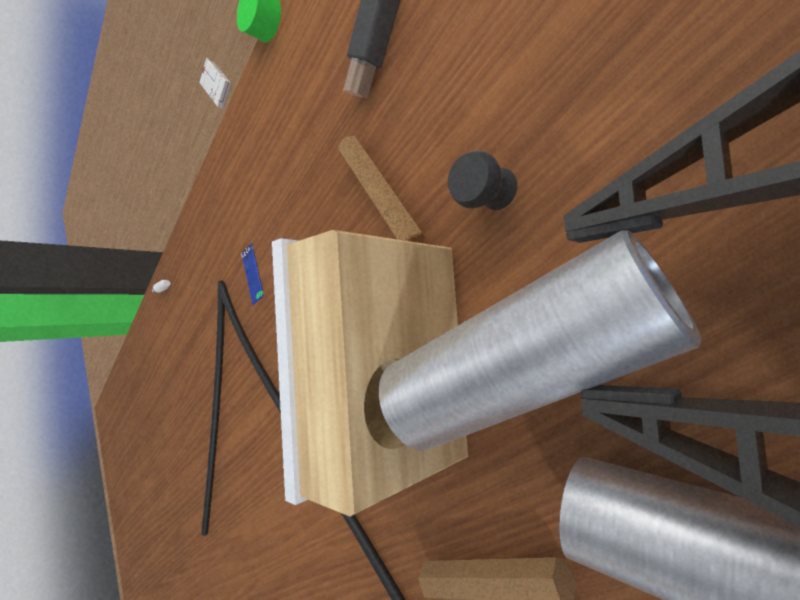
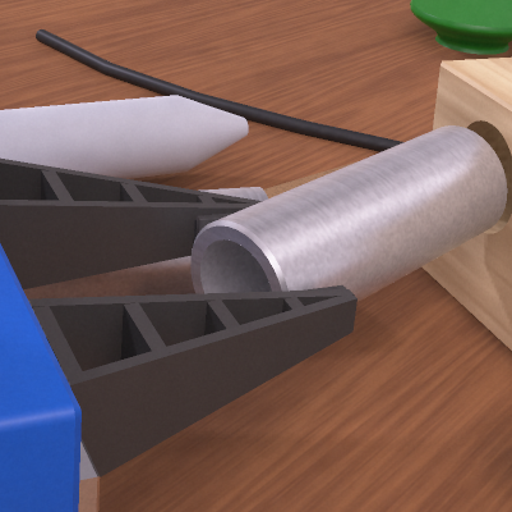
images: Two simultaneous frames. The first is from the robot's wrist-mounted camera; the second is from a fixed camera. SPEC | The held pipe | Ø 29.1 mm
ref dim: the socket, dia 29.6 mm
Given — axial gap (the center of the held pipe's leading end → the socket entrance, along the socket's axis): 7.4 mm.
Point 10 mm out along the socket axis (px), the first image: x=419, y=405
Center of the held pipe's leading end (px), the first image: x=413, y=404
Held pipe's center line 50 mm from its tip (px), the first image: x=549, y=339
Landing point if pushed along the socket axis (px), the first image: x=396, y=402
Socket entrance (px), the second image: x=484, y=177
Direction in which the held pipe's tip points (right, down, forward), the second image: [0.58, -0.30, 0.76]
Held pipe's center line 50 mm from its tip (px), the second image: x=329, y=243
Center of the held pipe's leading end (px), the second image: x=460, y=180
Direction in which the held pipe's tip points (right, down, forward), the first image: [-0.67, 0.47, 0.57]

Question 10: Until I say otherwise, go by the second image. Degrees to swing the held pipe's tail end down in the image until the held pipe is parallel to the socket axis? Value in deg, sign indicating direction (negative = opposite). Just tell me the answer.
-12

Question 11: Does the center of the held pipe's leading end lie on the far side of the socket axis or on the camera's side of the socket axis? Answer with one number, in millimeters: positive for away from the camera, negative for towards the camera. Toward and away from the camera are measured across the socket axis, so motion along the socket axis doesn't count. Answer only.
-0.1

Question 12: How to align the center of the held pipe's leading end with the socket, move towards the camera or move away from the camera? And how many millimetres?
Away, 0.1 mm
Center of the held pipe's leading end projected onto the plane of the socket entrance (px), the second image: x=484, y=177
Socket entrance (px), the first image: x=396, y=402

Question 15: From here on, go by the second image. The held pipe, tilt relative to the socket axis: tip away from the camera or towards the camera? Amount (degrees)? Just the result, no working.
Away, 20 degrees

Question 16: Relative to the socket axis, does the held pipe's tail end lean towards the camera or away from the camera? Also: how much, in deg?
Towards, 20 degrees
